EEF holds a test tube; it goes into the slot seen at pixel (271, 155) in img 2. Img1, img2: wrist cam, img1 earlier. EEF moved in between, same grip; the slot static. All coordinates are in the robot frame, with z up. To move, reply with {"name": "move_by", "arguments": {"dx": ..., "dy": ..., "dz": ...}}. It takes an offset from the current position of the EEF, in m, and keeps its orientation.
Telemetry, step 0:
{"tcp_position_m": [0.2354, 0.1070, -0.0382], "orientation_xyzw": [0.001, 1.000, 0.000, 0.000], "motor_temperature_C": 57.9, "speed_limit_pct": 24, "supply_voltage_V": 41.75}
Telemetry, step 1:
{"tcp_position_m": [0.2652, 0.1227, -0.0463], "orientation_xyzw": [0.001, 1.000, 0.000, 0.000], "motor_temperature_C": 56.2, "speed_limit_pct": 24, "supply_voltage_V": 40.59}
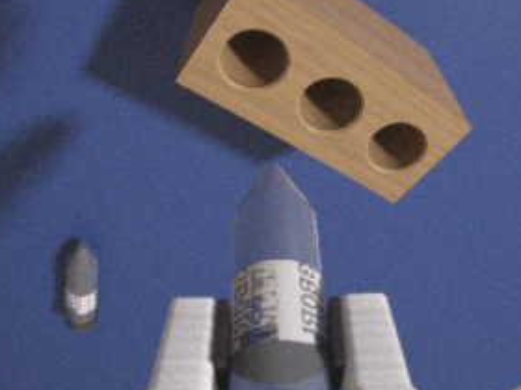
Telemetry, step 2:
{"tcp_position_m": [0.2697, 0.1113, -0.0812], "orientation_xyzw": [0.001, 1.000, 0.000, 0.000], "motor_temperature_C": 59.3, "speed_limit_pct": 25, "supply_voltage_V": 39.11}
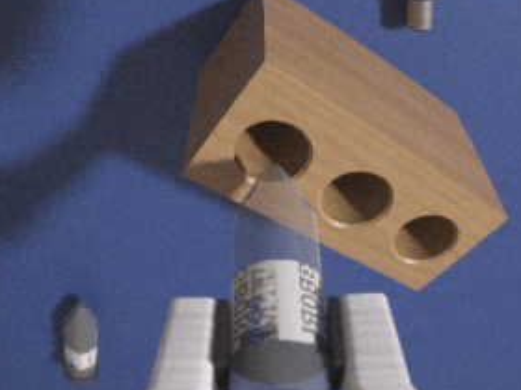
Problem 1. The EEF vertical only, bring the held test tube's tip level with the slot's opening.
{"name": "move_by", "arguments": {"dx": 0.0000, "dy": 0.0000, "dz": -0.0069}}

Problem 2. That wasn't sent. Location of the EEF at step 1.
[0.2652, 0.1227, -0.0463]

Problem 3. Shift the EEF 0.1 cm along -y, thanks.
{"name": "move_by", "arguments": {"dx": 0.0000, "dy": -0.0010, "dz": 0.0000}}

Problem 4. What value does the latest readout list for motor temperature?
59.3 C
